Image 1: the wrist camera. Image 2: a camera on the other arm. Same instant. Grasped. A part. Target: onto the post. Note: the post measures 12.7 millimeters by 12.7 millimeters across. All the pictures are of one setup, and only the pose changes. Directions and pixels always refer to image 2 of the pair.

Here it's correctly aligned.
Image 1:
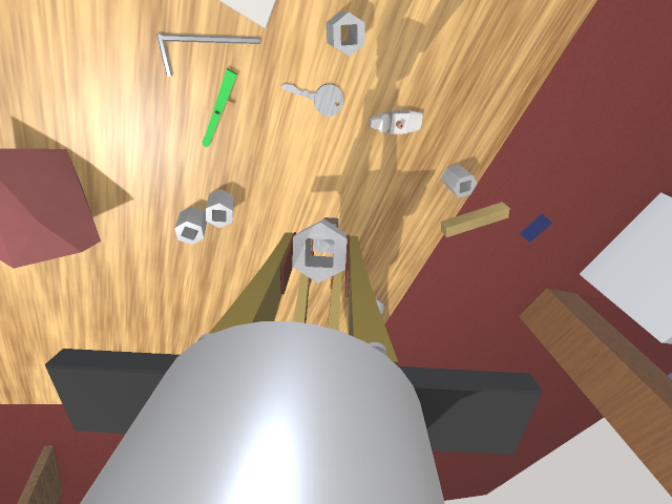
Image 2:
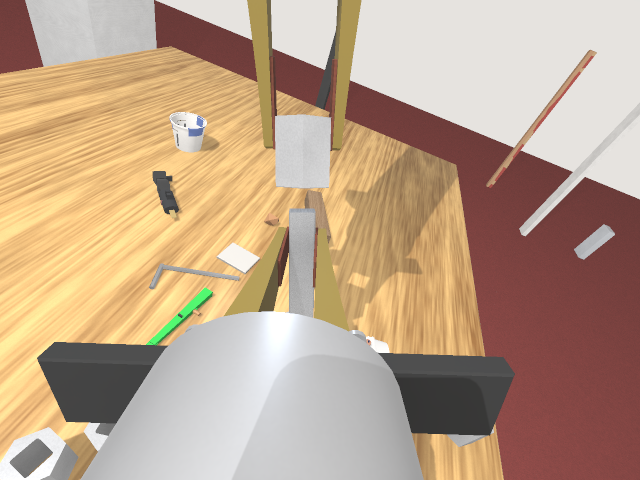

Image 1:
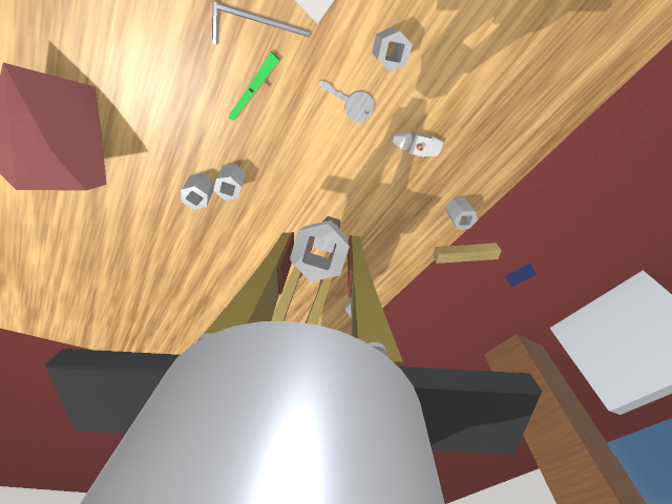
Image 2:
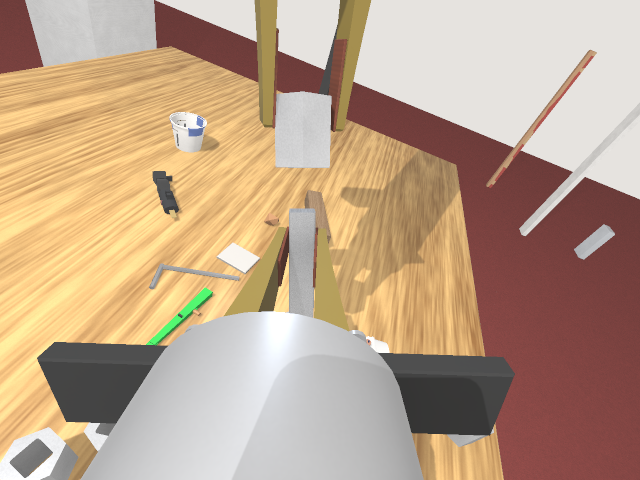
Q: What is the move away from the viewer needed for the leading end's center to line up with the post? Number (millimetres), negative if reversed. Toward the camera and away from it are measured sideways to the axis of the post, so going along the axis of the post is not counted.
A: -0.1
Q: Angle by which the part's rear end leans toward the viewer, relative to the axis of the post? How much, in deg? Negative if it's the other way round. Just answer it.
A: 0
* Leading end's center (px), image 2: (302, 167)
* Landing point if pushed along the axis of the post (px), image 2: (302, 210)
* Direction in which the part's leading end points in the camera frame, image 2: [-0.02, 0.97, 0.25]
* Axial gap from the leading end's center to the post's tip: 20.6 mm
